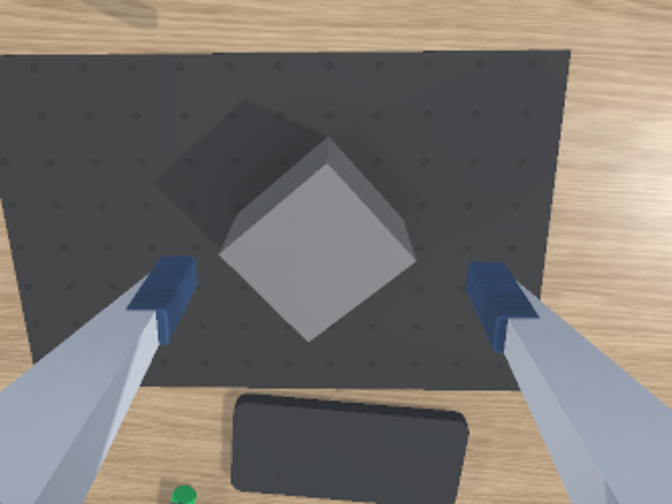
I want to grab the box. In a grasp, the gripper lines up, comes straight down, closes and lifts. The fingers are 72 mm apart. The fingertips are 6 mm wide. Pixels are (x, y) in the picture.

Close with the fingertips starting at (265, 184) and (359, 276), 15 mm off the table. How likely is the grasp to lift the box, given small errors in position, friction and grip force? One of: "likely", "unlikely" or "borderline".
likely
